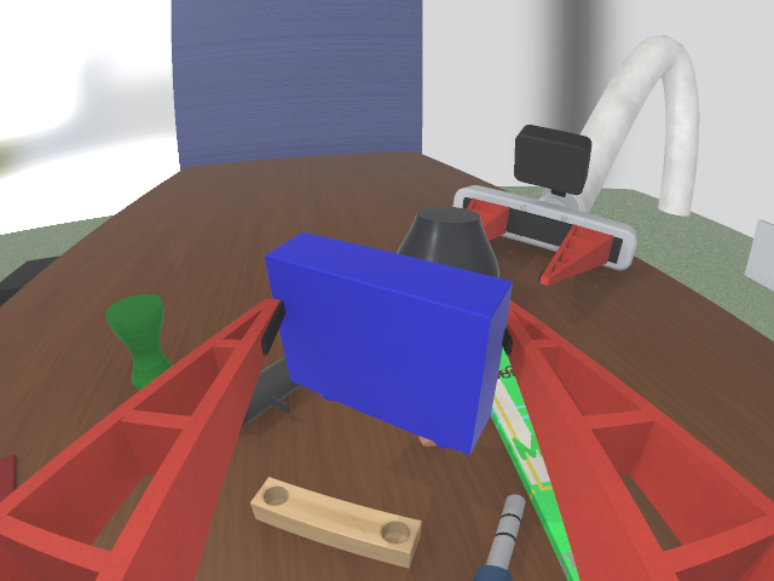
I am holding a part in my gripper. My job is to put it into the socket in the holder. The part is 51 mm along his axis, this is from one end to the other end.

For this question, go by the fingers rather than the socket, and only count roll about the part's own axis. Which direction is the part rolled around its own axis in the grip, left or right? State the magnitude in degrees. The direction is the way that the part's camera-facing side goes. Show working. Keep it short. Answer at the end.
Across its lower end, its midline runs from [323, 389] to [458, 443]
Square in the fingers, that would run from [309, 416] to [463, 412]
So it's rolled about 30° left
Answer: left, 30°

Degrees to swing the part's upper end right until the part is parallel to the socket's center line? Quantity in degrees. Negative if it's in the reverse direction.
2

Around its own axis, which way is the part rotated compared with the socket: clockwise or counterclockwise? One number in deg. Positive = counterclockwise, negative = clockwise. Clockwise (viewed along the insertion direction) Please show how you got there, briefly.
Across its lower end, its midline runs from [323, 389] to [458, 443]
Matched to the socket, that would run from [316, 399] to [463, 431]
So it's rolled about 12° clockwise
Answer: -12

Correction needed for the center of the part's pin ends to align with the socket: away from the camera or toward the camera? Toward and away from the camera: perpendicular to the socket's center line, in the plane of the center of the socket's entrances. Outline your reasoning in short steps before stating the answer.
Lower end at [386, 415], socket at [332, 513]
Gap along the axis ≈ 22.4 mm
Pushed straight in, it lands at [386, 465]
Its miss has a component of 44.9 px away from the camera
Scale that way ≈ 2.4 px/mm
Offset = 44.9 / 2.4 = 18.7 mm
Answer: toward

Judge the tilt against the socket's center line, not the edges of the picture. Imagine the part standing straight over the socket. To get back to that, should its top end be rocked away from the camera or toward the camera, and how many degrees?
Away from the camera, 7 degrees.
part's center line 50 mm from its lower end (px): [379, 268]
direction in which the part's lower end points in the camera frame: [0.03, 0.85, 0.53]
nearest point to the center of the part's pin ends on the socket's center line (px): [325, 464]
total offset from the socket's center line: 25.9 mm
